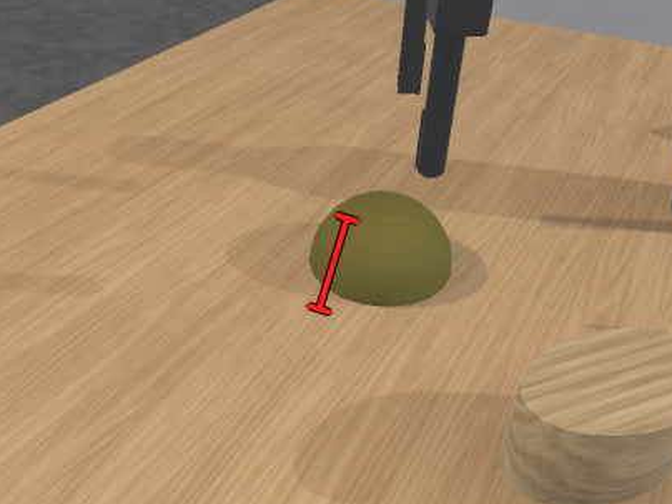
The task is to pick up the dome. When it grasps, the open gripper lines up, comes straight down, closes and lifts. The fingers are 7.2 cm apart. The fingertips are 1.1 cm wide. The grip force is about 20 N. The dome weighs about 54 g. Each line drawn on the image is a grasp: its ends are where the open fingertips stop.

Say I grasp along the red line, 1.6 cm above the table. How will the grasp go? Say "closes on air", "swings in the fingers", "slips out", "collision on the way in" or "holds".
collision on the way in
